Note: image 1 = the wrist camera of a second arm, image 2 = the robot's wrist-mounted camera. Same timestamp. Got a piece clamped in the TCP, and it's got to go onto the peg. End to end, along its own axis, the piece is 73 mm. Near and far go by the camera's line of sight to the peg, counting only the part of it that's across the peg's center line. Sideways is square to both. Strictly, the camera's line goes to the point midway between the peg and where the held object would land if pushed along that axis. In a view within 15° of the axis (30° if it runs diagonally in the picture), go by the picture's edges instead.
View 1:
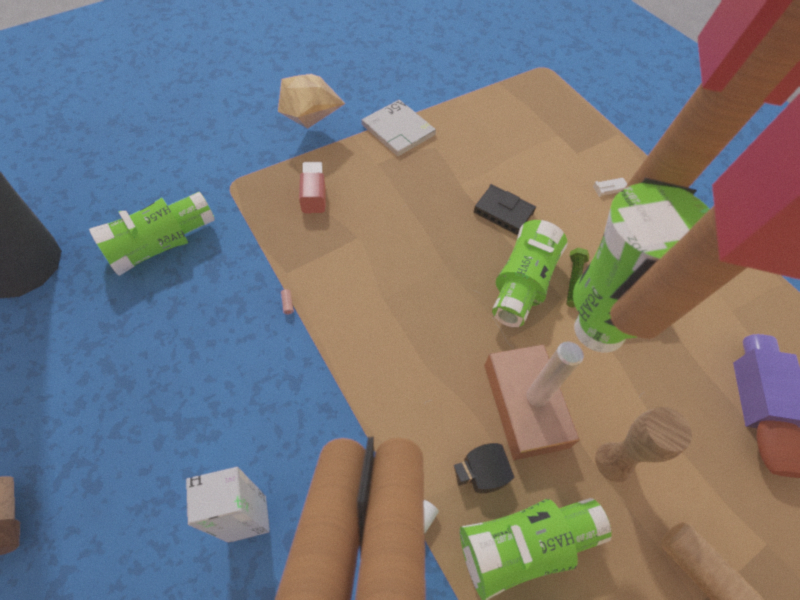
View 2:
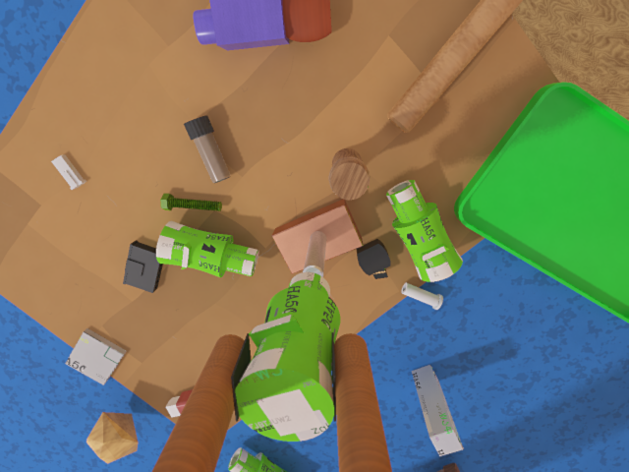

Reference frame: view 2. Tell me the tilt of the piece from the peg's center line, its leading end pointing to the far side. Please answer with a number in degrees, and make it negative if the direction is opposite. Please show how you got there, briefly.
Leading end at (309, 289)
50 mm back along its center line: (294, 358)
If it were straight, that would be at (299, 351)
The difference has a component of 8.1 px to the far side
At about 2.04 px/mm, that's 8.1 / 2.04 = 4.0 mm
Its rear end leans asin(4.0 / 50) = 5° that way, so its leading end points to the near side
Answer: -5
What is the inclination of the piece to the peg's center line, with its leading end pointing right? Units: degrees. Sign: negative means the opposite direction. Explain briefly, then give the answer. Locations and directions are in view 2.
Leading end at (309, 289)
50 mm back along its center line: (294, 358)
If it were straight, that would be at (299, 351)
The difference has a component of 4.7 px left
At about 2.5 px/mm, that's 4.7 / 2.5 = 1.9 mm
Its rear end leans asin(1.9 / 50) = 2° that way, so its leading end points right
Answer: 2
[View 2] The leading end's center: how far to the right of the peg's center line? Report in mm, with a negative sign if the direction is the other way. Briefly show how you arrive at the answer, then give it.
Leading end at (309, 289), peg at (312, 275)
Gap along the axis ≈ 25.4 mm
Pushed straight on, it lands at (312, 269)
Its miss has a component of 1.2 px left
Scale that way ≈ 1.67 px/mm
Offset = 1.2 / 1.67 = 0.7 mm
Answer: -0.7
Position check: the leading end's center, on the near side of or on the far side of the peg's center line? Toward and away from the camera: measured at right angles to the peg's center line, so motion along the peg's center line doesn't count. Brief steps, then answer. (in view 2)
View 2: leading end at (309, 289), peg at (312, 275)
View 1: leading end at (599, 330), peg at (571, 352)
Let g be the gap along the axis, d the offset away from view 2's camera, and s the offset to the right in view 2
s ≈ -0.7 mm
In view 2 it looks 7.6 mm out along the axis: 0.45 g + 0.89 d = 7.6
In view 1 it looks 15.2 mm out along the axis: 0.53 g - 0.29 d - 0.8 s = 15.2
Solving: g = 25.3 mm, d = -4.3 mm
Answer: near side
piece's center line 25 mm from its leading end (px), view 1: (617, 299)
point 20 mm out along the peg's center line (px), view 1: (585, 334)
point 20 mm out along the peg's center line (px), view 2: (310, 292)
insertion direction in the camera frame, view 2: [0.06, -0.35, 0.94]
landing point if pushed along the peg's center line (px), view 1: (580, 354)
